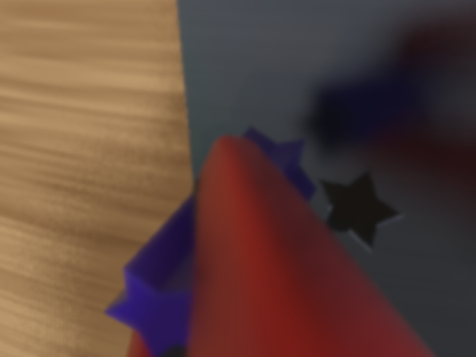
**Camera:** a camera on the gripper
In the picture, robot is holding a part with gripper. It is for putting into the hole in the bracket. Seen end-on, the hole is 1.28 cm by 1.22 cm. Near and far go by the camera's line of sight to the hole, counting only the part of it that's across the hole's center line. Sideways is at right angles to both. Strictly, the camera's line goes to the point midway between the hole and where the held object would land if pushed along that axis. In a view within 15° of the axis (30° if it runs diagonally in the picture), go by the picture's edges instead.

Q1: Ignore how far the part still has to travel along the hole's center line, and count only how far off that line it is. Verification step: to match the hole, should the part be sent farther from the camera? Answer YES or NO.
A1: YES

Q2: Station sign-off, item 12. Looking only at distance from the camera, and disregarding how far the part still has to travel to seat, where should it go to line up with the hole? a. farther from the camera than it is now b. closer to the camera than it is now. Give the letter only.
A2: a

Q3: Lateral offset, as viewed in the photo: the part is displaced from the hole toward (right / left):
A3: Left

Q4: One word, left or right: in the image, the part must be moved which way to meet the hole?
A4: right

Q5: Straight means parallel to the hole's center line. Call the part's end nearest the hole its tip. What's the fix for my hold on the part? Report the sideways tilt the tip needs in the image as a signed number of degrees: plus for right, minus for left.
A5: 9°
